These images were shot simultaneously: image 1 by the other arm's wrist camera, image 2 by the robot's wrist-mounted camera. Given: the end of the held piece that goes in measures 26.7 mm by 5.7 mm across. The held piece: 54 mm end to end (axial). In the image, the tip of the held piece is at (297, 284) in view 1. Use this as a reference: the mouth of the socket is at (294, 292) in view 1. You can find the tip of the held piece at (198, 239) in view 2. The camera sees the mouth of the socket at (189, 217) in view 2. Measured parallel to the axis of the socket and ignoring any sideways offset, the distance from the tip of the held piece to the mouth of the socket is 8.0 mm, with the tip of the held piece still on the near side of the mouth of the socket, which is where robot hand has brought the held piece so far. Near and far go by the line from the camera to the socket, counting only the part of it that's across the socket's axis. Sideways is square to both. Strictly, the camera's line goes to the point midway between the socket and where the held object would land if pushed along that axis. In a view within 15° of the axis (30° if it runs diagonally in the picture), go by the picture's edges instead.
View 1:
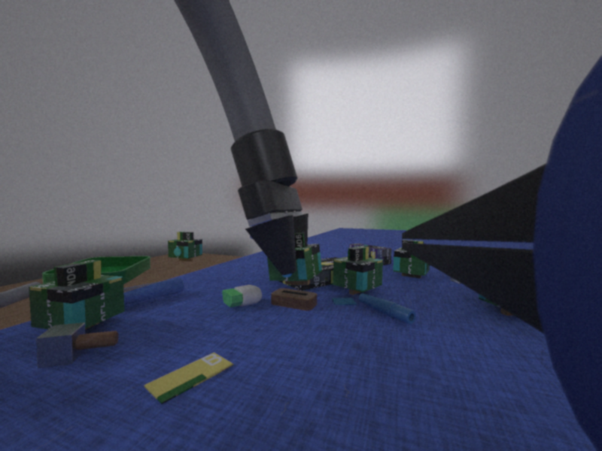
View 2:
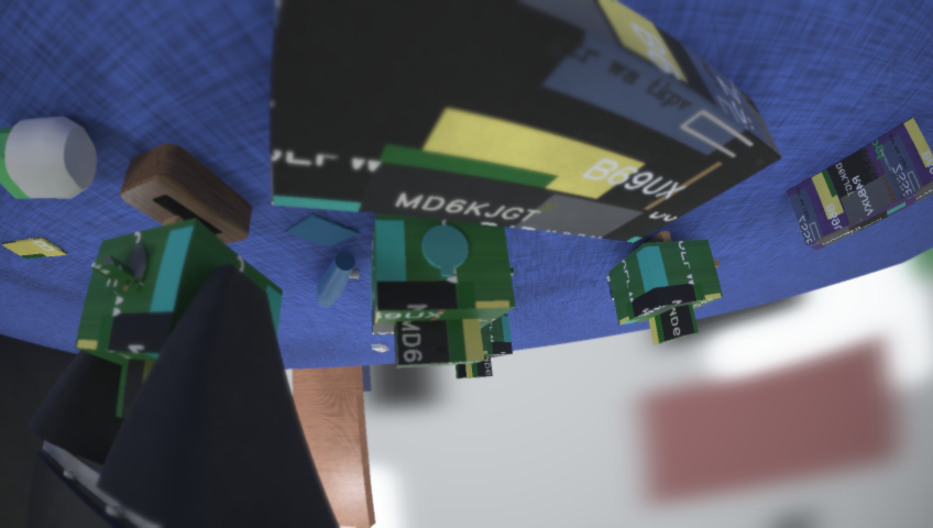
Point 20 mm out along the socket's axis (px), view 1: (294, 274)
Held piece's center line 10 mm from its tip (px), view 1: (296, 274)
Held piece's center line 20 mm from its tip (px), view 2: (183, 302)
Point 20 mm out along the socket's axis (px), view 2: (178, 279)
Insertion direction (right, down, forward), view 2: [-0.10, -0.94, 0.33]
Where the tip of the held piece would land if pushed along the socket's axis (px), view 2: (202, 214)
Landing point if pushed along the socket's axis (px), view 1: (297, 291)
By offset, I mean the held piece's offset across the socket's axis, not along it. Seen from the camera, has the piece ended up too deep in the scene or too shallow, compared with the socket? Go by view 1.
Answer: Too deep
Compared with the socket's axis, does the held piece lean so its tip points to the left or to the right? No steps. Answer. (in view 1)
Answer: Right
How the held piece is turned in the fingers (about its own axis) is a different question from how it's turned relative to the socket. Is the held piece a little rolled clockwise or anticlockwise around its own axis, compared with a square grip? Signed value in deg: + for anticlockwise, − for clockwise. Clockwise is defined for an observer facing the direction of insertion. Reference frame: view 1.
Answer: -13
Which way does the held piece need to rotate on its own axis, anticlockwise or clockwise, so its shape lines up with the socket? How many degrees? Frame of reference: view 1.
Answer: Anticlockwise, 2°
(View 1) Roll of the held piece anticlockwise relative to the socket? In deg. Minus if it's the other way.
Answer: -2
